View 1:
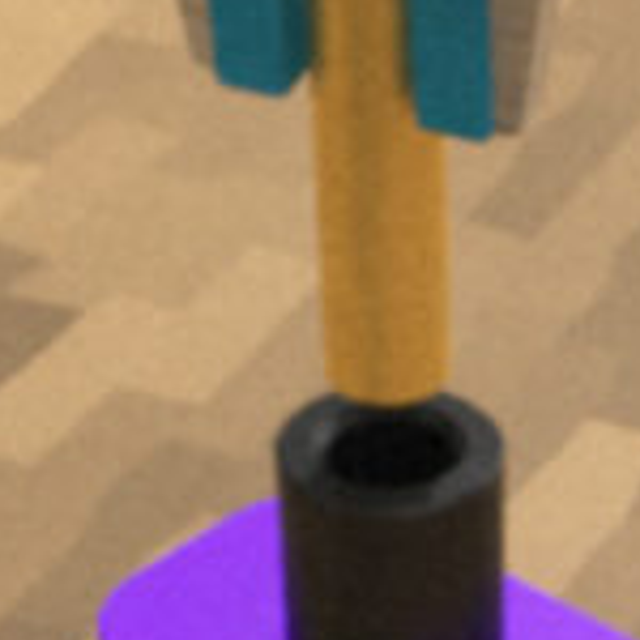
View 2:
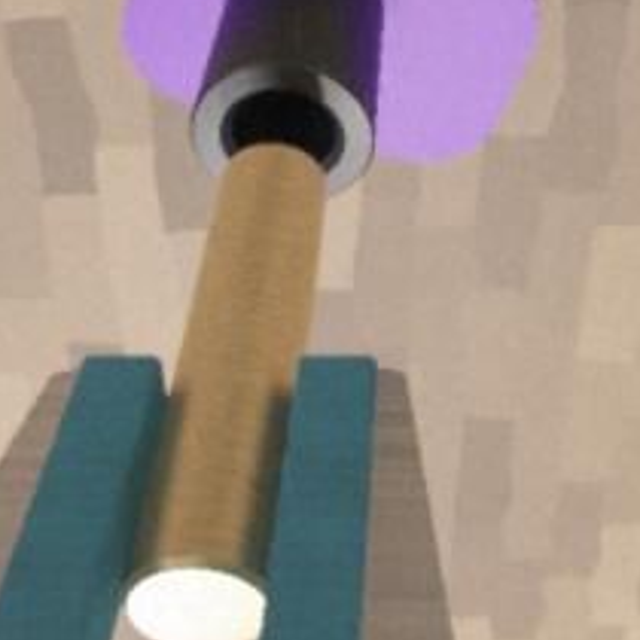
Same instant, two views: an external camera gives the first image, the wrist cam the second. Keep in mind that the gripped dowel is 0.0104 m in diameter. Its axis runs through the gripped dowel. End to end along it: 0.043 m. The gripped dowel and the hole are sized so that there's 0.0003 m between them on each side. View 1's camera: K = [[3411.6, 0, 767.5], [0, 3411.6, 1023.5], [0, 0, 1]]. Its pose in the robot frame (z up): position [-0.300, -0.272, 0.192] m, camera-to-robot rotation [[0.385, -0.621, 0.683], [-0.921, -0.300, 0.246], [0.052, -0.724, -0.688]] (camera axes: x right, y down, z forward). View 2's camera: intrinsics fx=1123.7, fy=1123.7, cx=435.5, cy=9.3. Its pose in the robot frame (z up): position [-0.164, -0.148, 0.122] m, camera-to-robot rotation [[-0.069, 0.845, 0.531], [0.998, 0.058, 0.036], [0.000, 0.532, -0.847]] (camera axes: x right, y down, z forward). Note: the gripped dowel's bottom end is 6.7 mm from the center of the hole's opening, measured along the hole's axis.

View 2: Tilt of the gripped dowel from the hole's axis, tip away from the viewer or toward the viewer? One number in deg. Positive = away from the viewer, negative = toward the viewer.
0.2
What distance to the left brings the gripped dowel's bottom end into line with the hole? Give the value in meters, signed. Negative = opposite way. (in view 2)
0.0001
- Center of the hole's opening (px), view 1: (390, 444)
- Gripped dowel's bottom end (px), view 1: (387, 374)
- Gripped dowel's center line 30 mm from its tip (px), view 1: (376, 32)
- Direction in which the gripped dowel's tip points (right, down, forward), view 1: [-0.05, 0.72, 0.69]
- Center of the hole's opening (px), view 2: (282, 138)
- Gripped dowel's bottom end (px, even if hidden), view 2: (275, 182)
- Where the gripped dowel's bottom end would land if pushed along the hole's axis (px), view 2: (282, 138)
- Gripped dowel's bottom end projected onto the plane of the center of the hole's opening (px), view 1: (389, 443)
